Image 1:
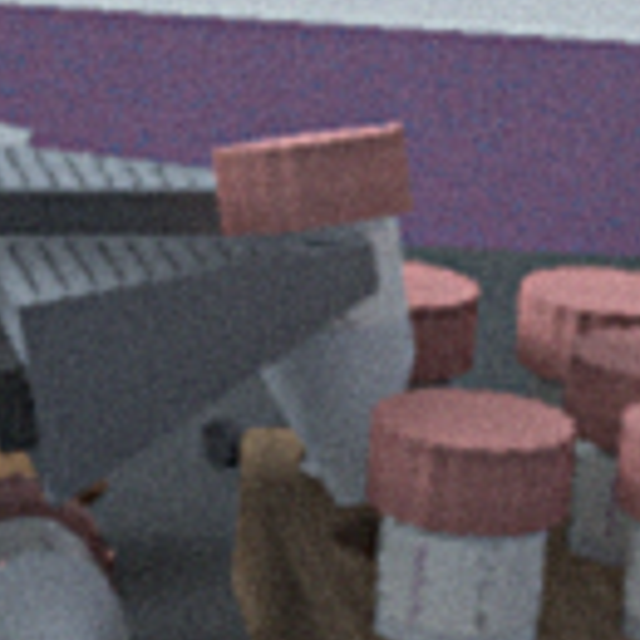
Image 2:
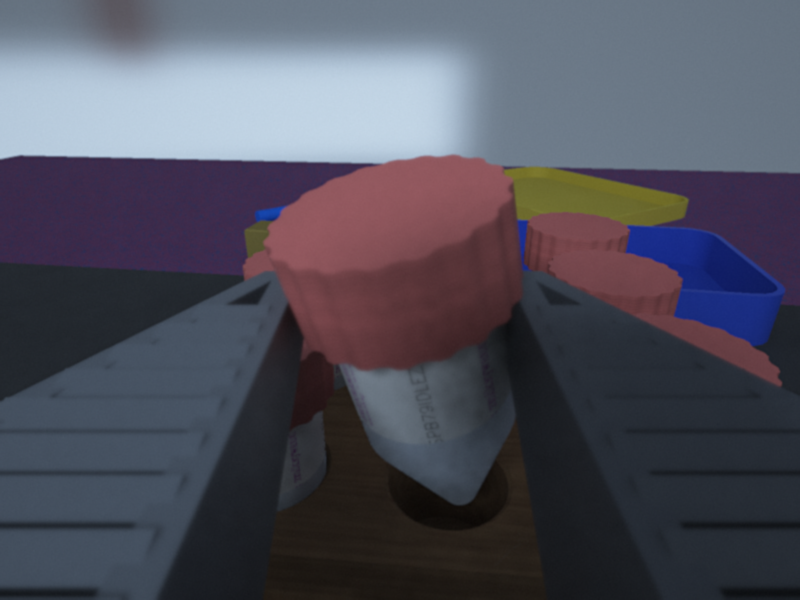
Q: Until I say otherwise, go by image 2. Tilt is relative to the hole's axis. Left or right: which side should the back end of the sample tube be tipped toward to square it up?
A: Right
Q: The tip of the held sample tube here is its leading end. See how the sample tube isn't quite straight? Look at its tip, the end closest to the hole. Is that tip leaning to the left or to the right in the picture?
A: Right
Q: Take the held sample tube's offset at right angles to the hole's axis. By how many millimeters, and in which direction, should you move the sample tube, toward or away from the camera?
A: 10 mm away from the camera
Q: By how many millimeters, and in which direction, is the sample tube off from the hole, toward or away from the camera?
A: 10 mm toward the camera
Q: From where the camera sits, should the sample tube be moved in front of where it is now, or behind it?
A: behind
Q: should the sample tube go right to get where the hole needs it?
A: no
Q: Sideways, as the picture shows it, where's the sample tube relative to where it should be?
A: Too far right
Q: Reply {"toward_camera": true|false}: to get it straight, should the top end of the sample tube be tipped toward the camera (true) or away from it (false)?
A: {"toward_camera": false}
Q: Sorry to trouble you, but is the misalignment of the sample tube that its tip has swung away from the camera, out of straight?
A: Yes
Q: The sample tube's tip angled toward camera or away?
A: away
